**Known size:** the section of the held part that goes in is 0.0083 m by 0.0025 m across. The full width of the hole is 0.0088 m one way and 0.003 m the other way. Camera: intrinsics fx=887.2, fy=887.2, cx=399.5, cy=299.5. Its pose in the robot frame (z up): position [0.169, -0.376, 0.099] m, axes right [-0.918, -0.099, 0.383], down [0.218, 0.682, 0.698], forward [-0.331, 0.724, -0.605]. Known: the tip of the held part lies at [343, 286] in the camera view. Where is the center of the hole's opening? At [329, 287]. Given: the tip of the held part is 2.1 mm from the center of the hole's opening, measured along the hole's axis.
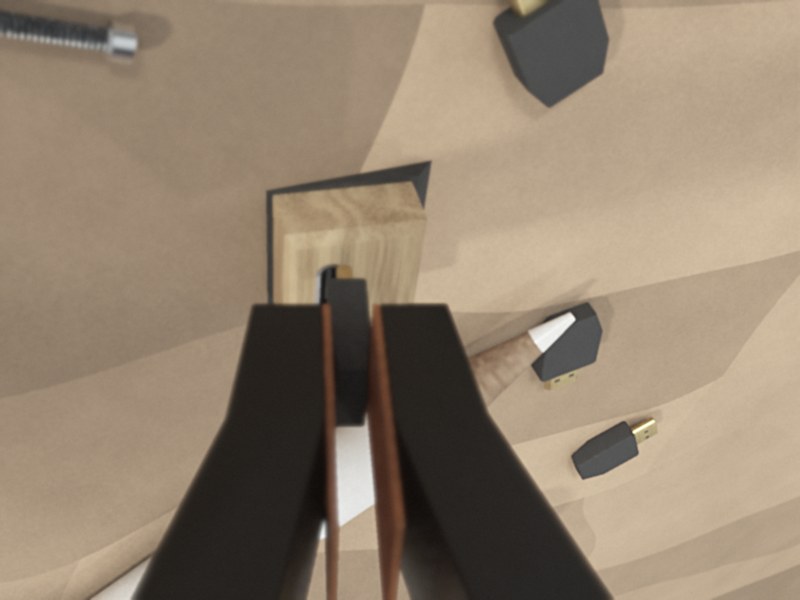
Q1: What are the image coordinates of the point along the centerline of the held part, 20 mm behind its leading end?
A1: [349, 376]
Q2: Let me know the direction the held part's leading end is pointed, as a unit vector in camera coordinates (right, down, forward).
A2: [-0.09, -0.61, 0.79]
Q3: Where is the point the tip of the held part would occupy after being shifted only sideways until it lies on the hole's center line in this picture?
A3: [332, 297]
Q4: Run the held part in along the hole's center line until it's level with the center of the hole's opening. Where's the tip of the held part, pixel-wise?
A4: [340, 276]
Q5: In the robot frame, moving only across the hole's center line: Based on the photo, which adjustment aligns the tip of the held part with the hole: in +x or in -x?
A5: +x
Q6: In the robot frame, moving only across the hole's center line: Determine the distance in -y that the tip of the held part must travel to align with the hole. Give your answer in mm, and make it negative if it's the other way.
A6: -2.1
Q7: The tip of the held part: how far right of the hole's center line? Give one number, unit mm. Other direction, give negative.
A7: +2.1
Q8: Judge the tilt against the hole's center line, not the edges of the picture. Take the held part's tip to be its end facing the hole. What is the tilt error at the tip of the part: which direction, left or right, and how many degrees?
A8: Right, 8.3°
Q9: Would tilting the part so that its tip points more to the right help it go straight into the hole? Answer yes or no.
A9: no
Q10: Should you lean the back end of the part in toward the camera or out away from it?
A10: away
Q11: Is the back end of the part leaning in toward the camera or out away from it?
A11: toward
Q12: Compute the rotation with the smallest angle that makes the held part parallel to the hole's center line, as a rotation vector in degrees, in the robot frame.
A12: [-10, -11, 1]
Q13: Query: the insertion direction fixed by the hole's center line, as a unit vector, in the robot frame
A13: [-0.13, 0.00, -0.99]
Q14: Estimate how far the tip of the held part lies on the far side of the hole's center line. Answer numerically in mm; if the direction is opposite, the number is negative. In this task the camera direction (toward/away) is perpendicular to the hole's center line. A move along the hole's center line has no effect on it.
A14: -1.7
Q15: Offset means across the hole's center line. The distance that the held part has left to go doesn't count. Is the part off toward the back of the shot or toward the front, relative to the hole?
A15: Toward the front
